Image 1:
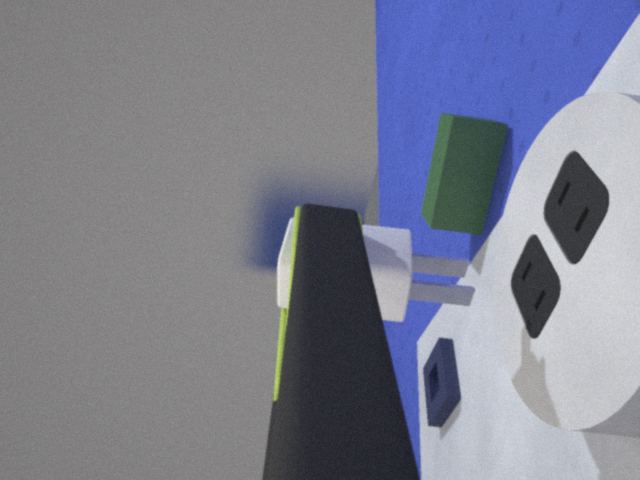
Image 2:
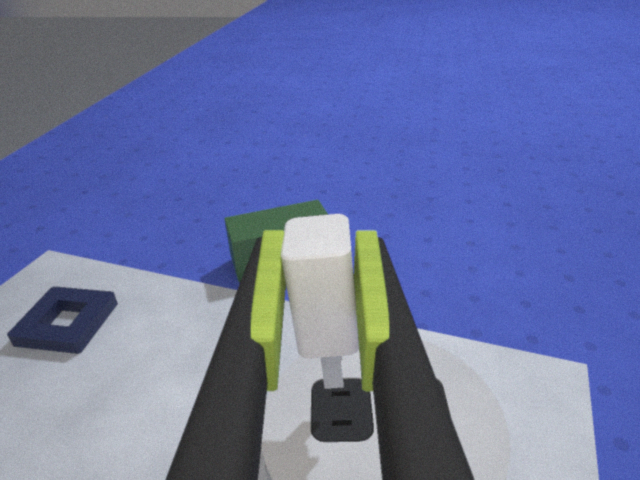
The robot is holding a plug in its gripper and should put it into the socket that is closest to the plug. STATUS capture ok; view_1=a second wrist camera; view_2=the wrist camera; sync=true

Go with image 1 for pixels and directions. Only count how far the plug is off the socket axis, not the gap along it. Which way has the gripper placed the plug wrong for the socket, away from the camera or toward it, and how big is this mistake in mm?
Away from the camera, 2.0 mm.

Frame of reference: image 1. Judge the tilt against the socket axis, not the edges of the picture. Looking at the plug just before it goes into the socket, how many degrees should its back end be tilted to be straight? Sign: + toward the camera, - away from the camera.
+6°

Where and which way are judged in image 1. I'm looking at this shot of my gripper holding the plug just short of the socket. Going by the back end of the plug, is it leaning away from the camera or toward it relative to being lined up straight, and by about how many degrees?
Away from the camera, 6°

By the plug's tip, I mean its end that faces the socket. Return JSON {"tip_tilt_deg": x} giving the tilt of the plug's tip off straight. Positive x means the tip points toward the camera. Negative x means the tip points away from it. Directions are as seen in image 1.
{"tip_tilt_deg": 6}

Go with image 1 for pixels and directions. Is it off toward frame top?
No

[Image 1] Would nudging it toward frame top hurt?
No
